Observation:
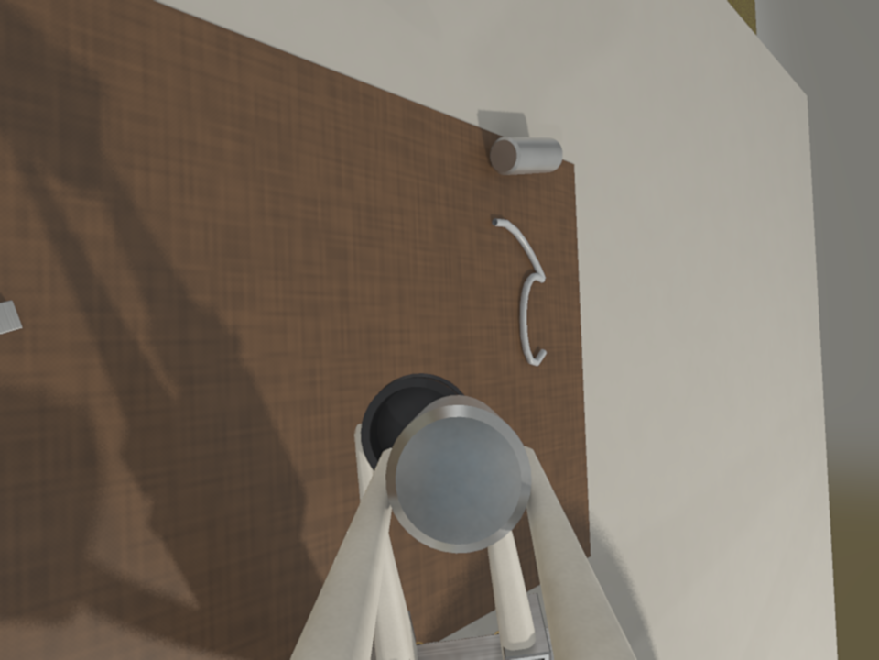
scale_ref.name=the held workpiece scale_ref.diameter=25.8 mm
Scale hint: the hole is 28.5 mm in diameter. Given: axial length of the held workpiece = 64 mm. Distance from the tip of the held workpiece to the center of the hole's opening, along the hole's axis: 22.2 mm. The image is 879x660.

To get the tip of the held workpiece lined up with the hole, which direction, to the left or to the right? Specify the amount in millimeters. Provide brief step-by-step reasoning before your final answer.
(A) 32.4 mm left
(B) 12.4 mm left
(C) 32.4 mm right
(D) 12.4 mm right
Tip at [457, 443], hole at [416, 434]
Gap along the axis ≈ 22.2 mm
Pushed straight in, it lands at [457, 435]
Its miss has a component of 41.2 px to the right
Scale that way ≈ 3.31 px/mm
Offset = 41.2 / 3.31 = 12.4 mm
Answer: B
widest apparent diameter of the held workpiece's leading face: 82 px
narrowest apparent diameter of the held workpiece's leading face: 80 px
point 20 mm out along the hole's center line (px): [411, 440]
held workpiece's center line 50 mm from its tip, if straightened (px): [458, 469]
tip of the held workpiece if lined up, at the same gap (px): [411, 441]
